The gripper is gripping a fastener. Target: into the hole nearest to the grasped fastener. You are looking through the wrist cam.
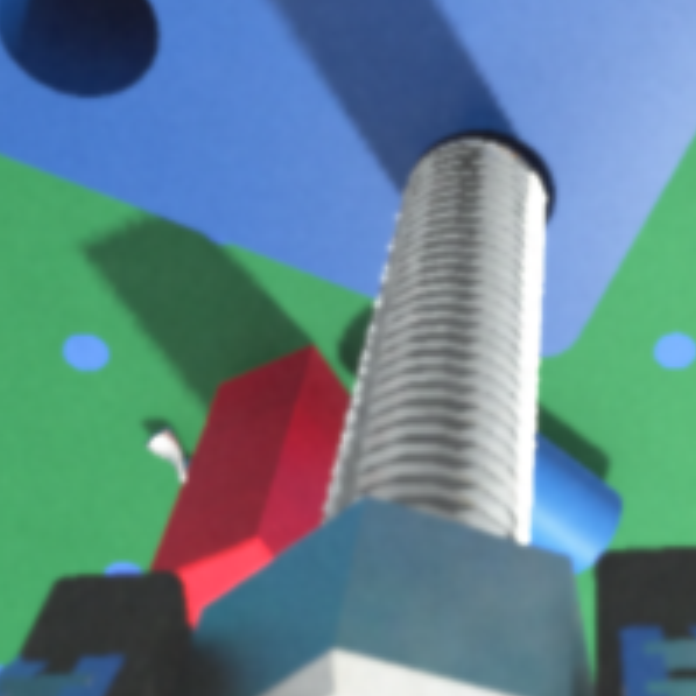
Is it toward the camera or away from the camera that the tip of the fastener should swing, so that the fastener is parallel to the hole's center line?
Toward
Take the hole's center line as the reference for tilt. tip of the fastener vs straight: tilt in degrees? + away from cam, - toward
+3°
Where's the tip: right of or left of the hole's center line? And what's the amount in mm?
Left, 0.9 mm
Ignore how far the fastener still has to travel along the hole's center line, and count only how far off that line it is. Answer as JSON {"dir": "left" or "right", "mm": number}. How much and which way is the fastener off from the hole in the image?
{"dir": "left", "mm": 0.9}
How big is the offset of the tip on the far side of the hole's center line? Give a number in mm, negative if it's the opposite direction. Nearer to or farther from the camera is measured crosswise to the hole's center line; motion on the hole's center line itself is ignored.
-0.3
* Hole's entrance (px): x=482, y=194
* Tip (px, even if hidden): x=474, y=199
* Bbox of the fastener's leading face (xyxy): [410, 142, 537, 255]
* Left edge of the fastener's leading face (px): x=410, y=191
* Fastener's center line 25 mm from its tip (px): x=458, y=307
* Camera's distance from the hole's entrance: 17.5 cm
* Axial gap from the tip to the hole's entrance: 2.0 mm
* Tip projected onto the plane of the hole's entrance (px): x=475, y=191
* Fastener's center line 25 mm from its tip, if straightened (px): x=456, y=319
